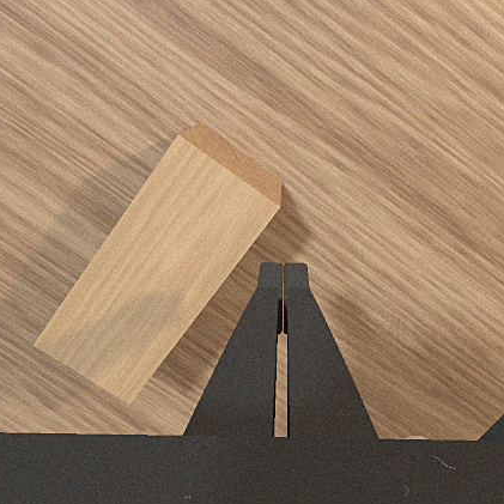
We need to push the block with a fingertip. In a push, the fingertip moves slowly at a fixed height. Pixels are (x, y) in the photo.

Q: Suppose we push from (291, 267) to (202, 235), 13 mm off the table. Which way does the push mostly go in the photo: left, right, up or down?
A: left

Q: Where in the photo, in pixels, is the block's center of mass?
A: (167, 256)

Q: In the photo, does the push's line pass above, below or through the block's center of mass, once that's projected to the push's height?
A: Above it

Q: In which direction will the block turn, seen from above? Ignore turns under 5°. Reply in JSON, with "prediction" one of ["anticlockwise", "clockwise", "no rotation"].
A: {"prediction": "anticlockwise"}
